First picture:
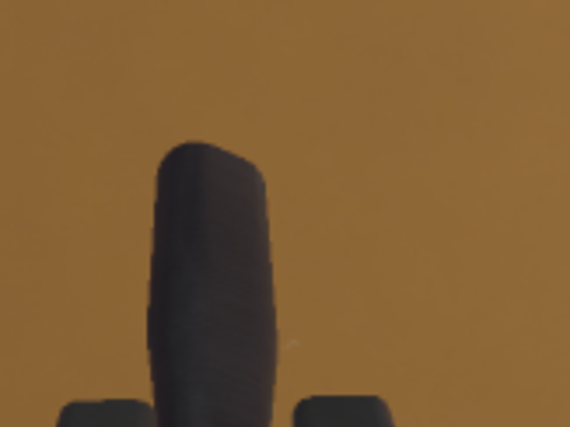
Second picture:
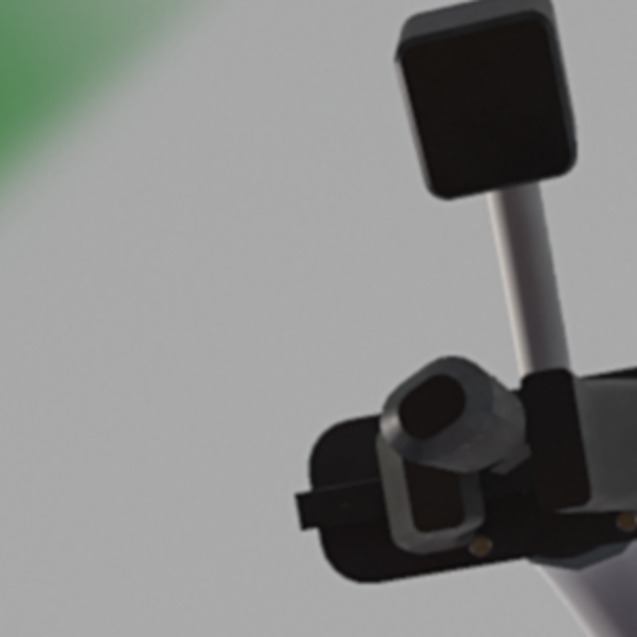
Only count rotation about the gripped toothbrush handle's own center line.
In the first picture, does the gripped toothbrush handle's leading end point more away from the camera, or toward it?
Away
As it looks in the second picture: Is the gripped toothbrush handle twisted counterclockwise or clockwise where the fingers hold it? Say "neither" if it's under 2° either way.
Counterclockwise
